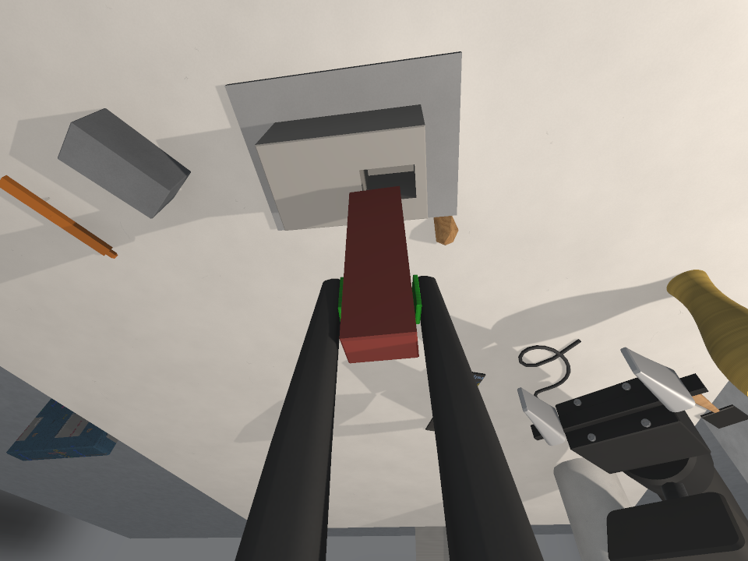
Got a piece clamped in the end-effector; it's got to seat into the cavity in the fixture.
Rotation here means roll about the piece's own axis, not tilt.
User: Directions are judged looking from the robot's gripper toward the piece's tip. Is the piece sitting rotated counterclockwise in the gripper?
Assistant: yes
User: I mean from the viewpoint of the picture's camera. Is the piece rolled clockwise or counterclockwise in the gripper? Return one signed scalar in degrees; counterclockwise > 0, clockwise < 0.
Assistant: 6
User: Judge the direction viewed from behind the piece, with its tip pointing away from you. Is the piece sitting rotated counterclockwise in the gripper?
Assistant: yes
